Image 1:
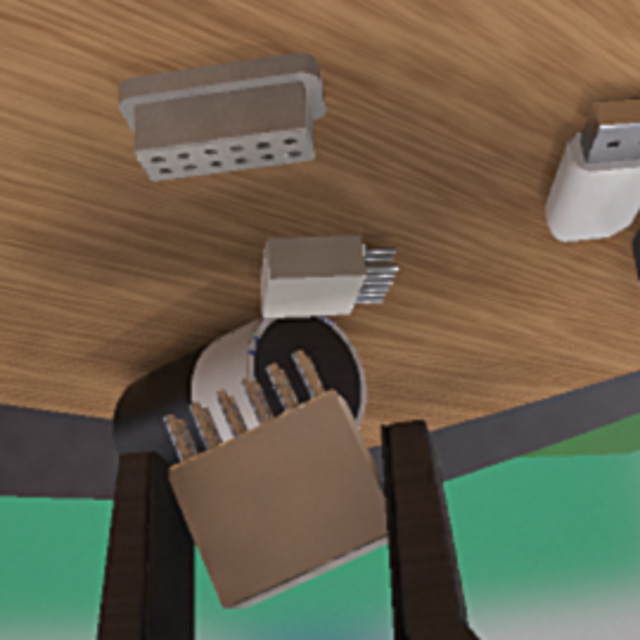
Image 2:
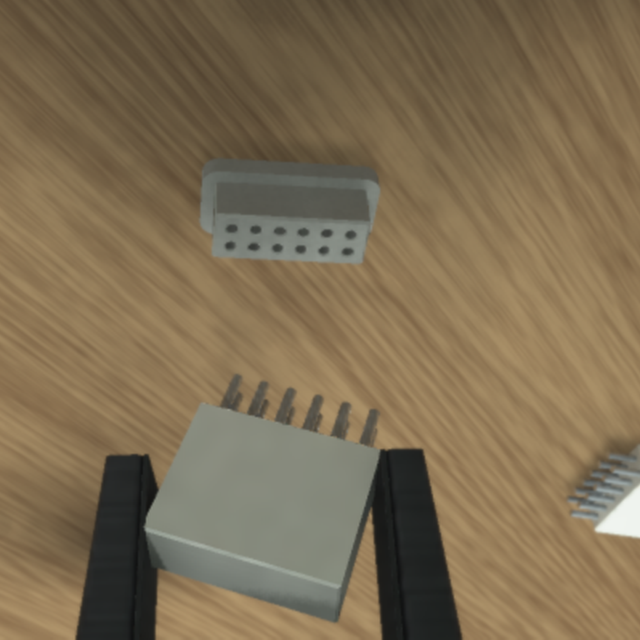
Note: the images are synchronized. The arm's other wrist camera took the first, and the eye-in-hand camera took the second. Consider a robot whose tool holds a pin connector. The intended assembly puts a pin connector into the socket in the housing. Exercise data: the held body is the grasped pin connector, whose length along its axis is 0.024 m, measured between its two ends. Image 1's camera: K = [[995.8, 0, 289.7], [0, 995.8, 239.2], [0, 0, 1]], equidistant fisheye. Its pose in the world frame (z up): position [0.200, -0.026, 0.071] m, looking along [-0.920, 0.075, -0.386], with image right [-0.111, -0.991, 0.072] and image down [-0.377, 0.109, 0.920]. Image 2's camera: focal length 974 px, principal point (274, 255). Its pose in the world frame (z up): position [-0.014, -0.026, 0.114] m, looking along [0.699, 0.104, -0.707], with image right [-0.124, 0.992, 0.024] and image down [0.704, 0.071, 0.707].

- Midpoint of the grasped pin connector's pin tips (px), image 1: (236, 388)
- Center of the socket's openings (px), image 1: (226, 157)
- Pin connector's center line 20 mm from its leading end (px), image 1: (302, 538)
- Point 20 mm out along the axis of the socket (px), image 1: (233, 301)
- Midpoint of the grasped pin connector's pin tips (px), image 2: (304, 403)
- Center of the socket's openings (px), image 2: (290, 241)
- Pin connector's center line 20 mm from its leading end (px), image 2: (252, 541)
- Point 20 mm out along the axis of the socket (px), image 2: (295, 345)
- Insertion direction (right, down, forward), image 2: [-0.02, -0.71, 0.71]
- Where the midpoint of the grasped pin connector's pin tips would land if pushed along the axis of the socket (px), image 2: (295, 233)
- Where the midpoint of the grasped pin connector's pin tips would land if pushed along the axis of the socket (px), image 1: (224, 163)
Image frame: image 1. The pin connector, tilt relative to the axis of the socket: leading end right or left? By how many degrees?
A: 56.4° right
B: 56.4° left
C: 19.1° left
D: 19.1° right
C
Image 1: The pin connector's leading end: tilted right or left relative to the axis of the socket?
Left
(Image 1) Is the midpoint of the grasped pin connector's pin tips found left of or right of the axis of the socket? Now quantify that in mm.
Left, 0.2 mm
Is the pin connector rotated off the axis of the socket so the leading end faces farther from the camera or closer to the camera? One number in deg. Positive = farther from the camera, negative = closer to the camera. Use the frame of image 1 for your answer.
3.8
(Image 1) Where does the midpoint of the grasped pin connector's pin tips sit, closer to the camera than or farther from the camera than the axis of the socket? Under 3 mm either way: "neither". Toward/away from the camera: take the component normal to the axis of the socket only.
neither
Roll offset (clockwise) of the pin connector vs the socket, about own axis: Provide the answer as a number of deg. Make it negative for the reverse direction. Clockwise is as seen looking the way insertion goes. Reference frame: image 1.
-5.5
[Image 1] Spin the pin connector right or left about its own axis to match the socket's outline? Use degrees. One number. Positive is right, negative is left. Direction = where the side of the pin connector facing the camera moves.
5.5
